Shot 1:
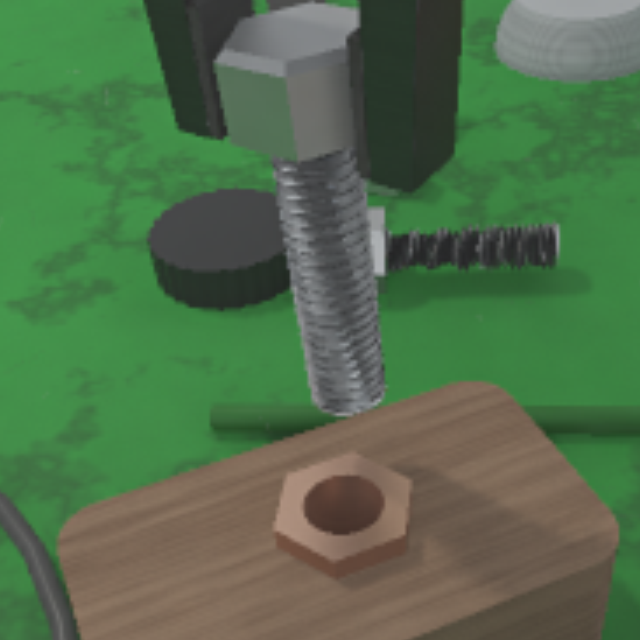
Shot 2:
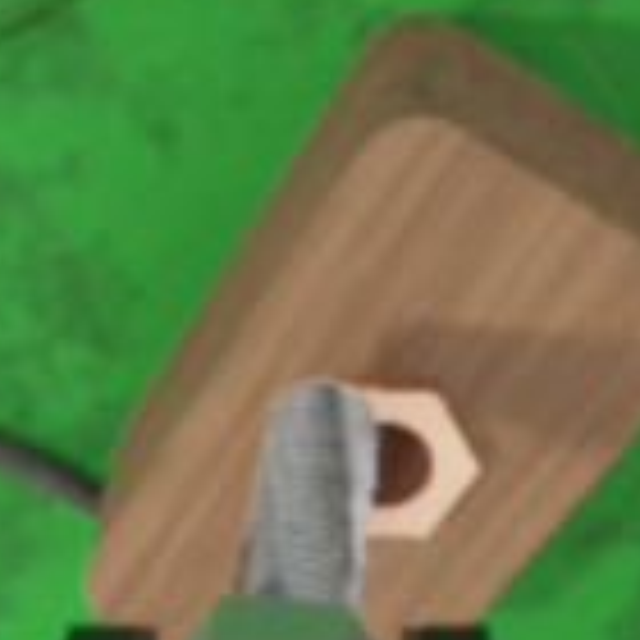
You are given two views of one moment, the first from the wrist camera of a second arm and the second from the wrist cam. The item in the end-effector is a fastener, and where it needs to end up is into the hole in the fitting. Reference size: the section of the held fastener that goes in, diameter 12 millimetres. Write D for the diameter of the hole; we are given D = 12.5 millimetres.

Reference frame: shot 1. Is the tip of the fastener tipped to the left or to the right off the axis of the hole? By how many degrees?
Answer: 2 degrees right

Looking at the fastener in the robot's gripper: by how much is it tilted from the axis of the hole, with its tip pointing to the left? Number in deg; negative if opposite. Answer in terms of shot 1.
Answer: -2

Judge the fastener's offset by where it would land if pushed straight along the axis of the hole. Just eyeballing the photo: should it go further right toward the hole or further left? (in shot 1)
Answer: It should go further left.

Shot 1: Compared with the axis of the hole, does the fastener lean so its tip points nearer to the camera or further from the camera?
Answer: nearer

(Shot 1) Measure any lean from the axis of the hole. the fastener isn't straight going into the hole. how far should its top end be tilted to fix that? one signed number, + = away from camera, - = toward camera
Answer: -2°

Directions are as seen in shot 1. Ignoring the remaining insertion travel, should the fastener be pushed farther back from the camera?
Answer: No.
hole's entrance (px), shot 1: (343, 503)
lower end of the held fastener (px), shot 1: (348, 393)
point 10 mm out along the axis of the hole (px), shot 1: (338, 456)
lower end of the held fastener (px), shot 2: (323, 424)
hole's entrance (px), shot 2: (382, 465)
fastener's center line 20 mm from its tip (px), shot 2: (306, 529)
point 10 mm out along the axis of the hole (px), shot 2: (381, 513)
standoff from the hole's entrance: 0.0106 m
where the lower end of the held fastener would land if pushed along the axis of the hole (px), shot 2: (326, 375)
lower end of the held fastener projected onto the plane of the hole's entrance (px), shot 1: (353, 442)
